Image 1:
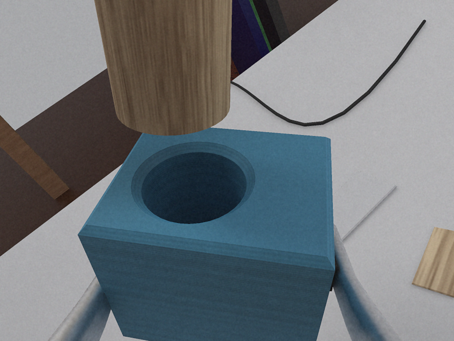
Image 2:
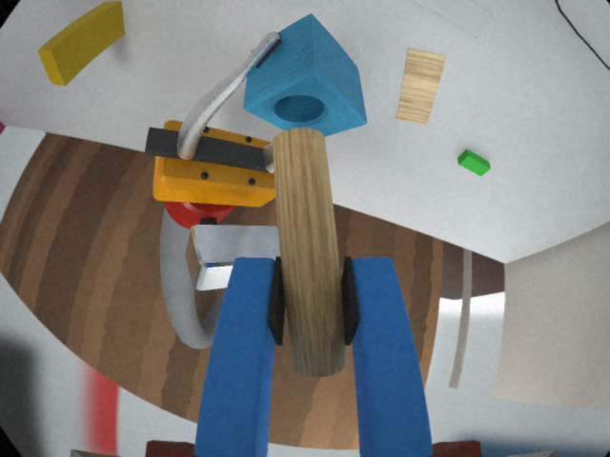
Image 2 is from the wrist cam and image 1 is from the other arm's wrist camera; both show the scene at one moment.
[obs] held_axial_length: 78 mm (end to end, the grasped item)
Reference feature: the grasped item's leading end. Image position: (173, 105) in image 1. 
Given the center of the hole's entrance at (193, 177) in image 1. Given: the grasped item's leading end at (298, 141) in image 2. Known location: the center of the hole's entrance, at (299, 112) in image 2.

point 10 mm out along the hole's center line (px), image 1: (188, 133)
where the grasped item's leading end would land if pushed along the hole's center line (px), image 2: (298, 108)
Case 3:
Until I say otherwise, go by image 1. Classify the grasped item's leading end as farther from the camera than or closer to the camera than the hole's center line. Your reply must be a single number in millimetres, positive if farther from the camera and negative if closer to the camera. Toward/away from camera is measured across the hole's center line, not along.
2.2
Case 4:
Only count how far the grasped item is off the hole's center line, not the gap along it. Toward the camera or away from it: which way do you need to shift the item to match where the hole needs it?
Toward
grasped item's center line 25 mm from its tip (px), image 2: (305, 209)
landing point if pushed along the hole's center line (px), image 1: (183, 171)
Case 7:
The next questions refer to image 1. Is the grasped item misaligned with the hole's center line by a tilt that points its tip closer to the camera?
yes
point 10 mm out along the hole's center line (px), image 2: (299, 134)
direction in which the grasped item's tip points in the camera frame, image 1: [-0.01, 0.79, 0.61]
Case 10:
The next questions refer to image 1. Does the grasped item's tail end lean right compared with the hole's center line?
yes
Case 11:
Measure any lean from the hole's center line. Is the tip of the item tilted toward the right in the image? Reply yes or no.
no
